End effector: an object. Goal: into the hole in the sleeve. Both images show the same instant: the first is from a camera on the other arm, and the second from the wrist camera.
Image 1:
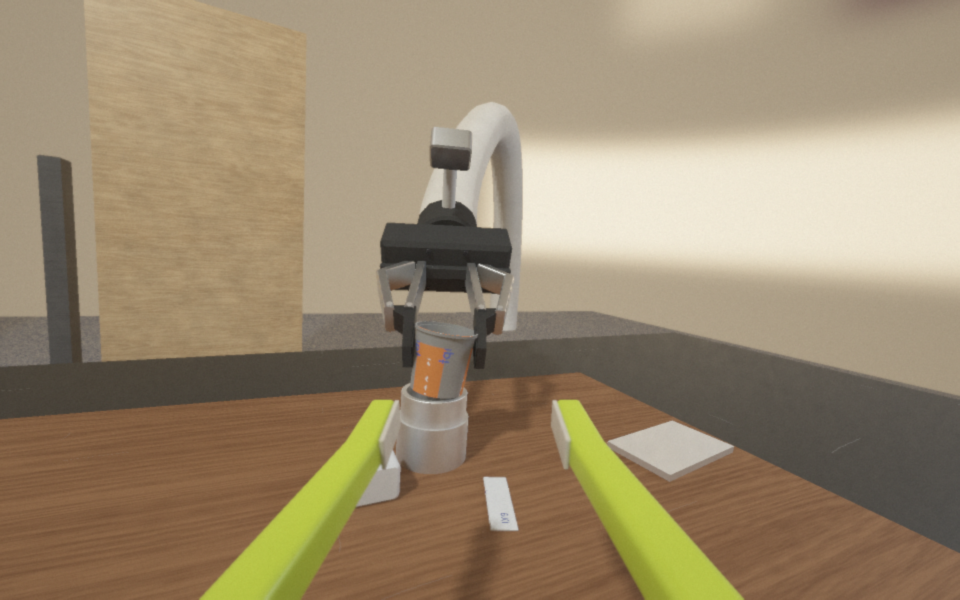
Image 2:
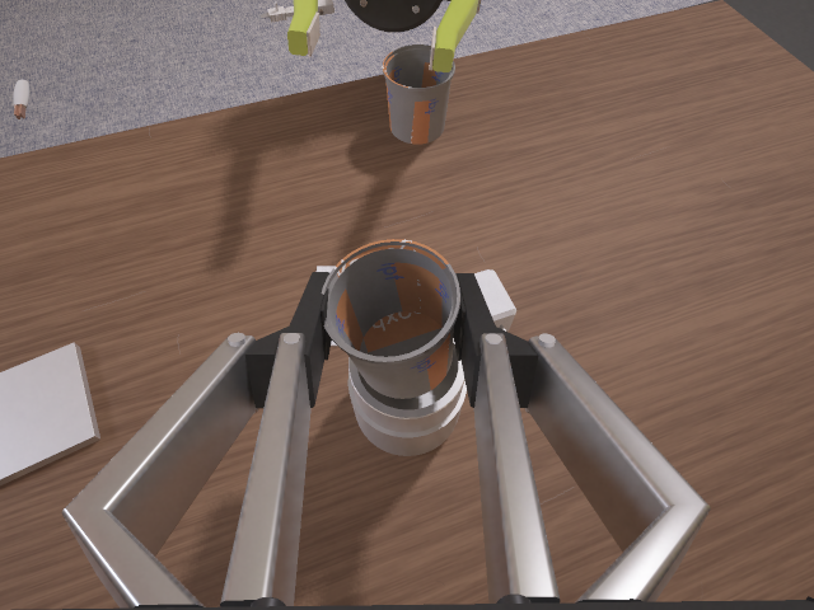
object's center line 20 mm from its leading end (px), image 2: (398, 330)

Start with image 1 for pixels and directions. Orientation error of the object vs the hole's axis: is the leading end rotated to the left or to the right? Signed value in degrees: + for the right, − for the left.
-6
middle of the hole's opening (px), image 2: (407, 360)
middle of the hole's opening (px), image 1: (434, 390)

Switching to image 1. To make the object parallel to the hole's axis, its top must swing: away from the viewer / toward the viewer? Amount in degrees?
toward, 1 degree

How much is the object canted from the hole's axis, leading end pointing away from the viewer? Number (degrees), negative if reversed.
-1

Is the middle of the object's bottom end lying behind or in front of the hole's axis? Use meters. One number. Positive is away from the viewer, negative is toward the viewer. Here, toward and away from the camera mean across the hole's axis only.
-0.002
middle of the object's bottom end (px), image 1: (436, 388)
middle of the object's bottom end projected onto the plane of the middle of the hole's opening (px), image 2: (404, 354)
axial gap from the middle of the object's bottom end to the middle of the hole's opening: 0.002 m
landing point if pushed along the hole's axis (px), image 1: (436, 391)
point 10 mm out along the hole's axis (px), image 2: (407, 349)
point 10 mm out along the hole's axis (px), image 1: (435, 377)
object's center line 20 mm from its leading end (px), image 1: (441, 362)
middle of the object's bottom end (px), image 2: (404, 352)
